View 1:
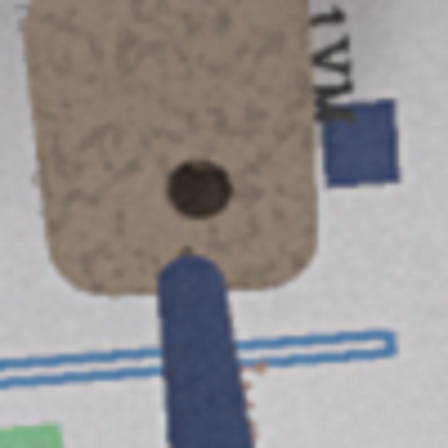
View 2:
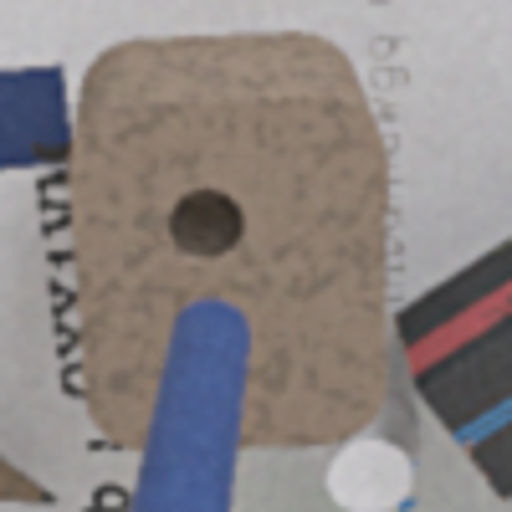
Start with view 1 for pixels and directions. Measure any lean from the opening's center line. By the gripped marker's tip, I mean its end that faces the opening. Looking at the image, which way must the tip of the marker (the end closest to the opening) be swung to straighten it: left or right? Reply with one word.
right
